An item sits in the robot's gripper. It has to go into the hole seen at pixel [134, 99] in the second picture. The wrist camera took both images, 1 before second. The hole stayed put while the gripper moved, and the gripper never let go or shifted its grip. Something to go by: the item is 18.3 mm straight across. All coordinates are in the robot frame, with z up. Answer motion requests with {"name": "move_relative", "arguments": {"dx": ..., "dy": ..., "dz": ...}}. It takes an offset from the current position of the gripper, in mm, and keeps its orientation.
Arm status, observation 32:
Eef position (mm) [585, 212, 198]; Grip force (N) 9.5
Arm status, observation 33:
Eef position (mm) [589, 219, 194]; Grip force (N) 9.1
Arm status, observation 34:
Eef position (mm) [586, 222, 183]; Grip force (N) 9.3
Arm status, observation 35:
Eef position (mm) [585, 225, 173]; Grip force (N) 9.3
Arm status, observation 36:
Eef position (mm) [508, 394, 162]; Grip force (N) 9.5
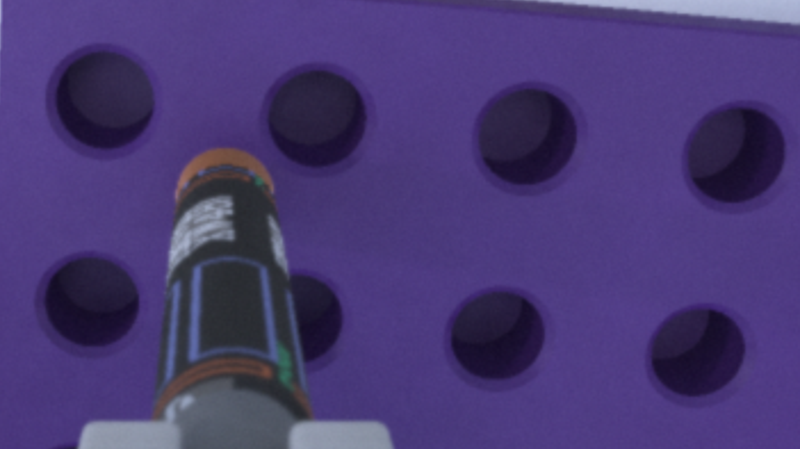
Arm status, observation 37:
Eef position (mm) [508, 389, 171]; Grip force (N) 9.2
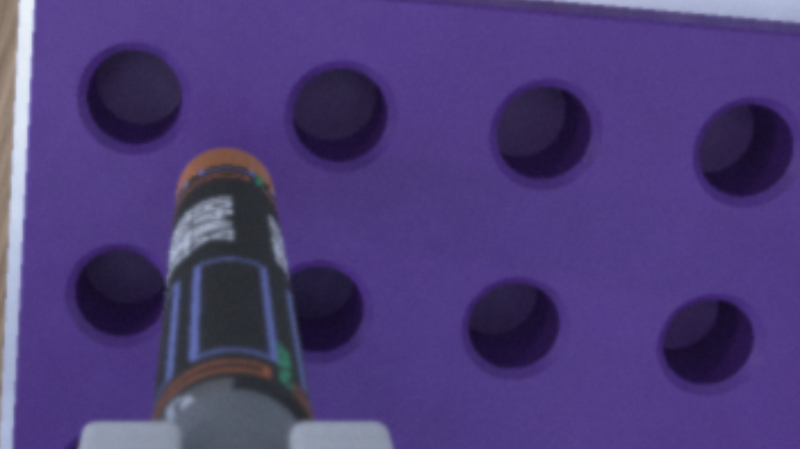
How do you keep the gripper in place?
{"name": "move_relative", "arguments": {"dx": 0, "dy": 0, "dz": 0}}
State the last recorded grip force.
9.2 N
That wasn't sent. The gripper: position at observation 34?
[586, 222, 183]
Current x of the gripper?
508
